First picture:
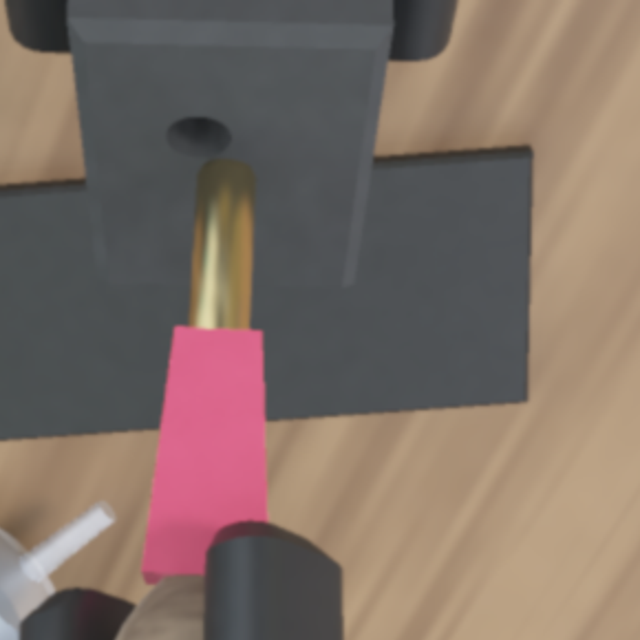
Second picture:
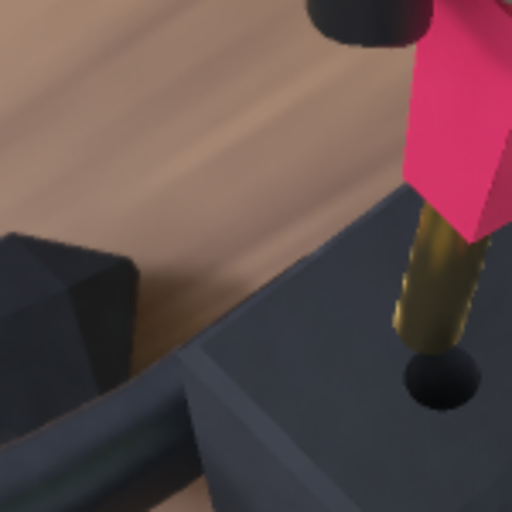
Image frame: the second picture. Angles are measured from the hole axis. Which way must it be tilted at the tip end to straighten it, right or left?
right

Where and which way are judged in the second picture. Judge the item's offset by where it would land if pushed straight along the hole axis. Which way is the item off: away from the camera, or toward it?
away

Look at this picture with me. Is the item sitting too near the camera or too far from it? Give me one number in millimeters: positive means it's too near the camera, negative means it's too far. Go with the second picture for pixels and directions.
-2 mm

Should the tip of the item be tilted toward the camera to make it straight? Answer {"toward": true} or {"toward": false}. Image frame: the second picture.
{"toward": false}

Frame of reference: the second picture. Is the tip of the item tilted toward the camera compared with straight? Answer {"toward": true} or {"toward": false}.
{"toward": true}

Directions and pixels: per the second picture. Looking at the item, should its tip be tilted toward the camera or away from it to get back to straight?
away

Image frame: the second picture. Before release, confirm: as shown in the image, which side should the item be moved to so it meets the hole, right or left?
Right
